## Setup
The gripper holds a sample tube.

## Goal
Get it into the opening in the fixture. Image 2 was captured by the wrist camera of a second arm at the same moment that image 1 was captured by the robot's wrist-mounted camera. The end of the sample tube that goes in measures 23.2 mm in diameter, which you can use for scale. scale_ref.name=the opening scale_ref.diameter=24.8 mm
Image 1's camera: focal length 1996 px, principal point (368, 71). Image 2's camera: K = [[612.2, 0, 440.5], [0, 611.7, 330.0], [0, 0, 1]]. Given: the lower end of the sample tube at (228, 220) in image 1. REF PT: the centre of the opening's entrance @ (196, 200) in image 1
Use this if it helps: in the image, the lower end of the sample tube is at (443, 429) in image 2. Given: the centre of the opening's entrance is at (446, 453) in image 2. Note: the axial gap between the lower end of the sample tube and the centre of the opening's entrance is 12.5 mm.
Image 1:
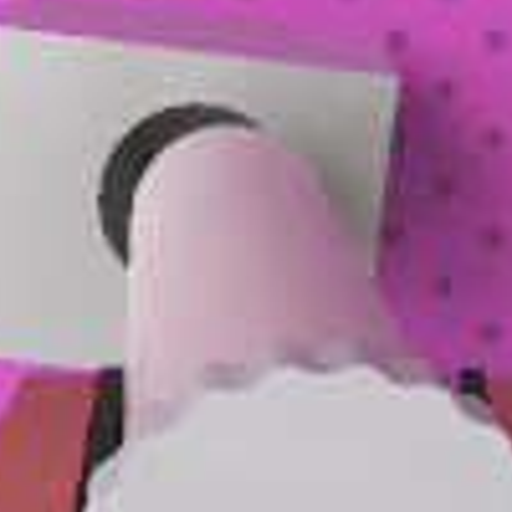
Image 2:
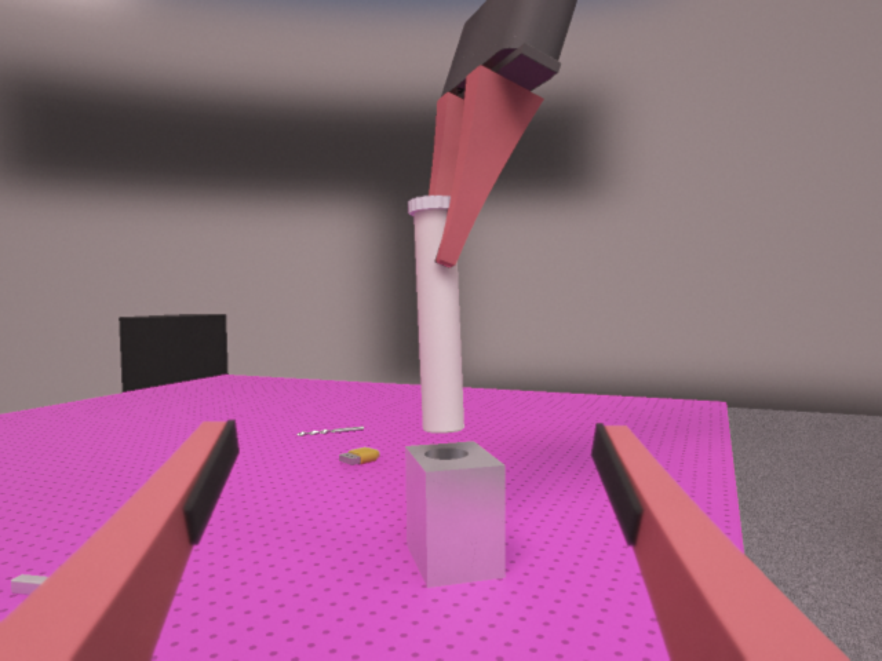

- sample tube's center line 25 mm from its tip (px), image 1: (238, 260)
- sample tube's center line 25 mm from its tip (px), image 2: (441, 385)
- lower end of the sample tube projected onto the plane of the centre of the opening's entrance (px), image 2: (443, 451)
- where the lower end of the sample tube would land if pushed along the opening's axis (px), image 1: (231, 202)
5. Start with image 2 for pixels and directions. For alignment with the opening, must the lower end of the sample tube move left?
no
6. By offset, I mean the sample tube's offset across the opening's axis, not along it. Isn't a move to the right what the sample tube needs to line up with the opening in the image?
Yes
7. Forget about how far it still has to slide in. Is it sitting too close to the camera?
No
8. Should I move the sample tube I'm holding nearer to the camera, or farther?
I should move it nearer.
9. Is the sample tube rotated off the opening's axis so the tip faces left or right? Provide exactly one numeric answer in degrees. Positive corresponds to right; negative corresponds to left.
2
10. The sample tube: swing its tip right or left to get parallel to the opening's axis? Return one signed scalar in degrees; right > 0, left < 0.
-2
